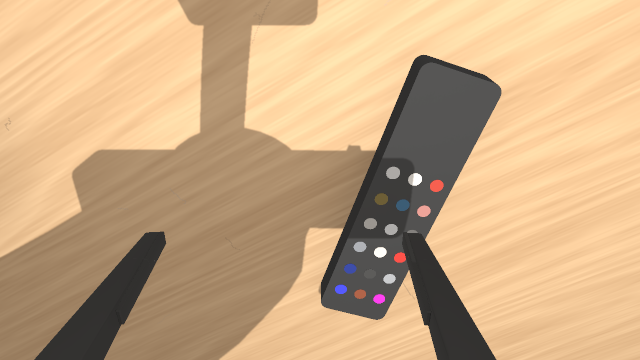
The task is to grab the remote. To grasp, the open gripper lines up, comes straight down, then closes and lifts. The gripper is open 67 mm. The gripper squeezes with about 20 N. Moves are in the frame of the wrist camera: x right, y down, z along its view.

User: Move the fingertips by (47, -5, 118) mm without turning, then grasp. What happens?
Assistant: It's held firmly, and lifts cleanly.
